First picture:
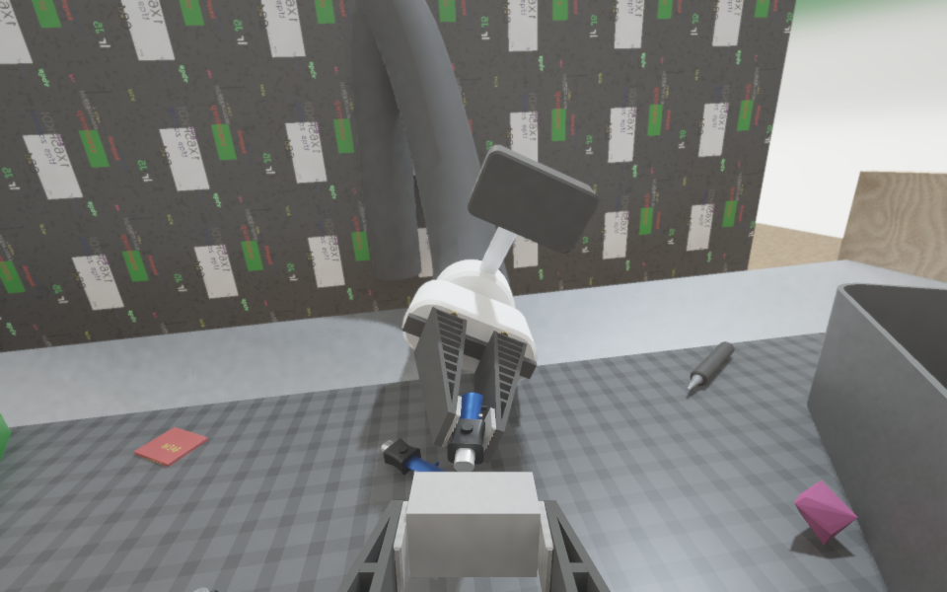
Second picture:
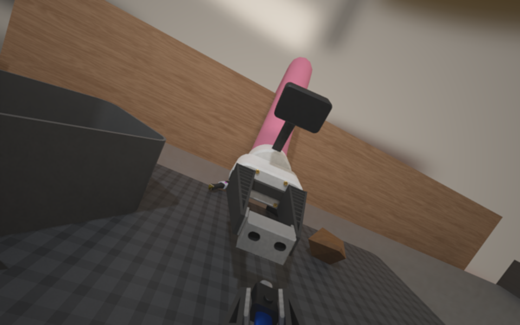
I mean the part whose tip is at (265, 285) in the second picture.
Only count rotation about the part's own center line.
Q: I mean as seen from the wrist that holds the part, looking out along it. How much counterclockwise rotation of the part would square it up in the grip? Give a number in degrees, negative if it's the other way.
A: 23
